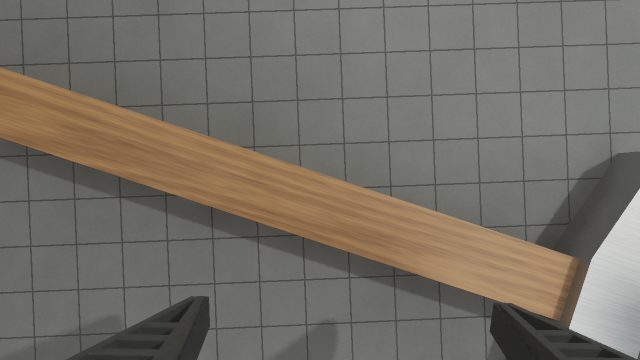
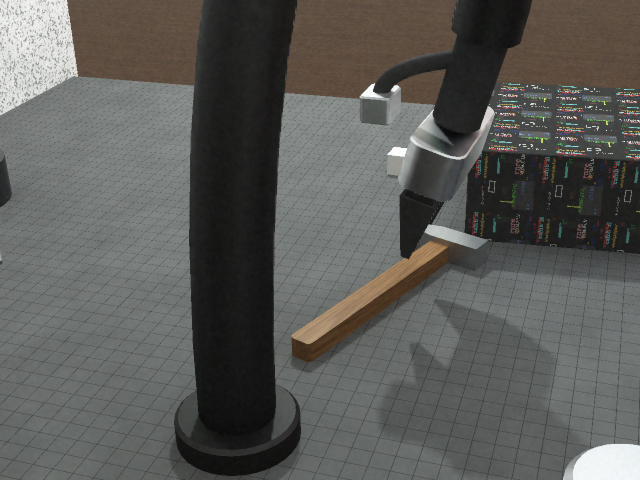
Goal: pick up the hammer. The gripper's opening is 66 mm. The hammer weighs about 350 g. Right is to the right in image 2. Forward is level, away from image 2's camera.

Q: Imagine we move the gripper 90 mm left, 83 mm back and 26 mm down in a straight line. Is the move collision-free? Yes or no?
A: Yes
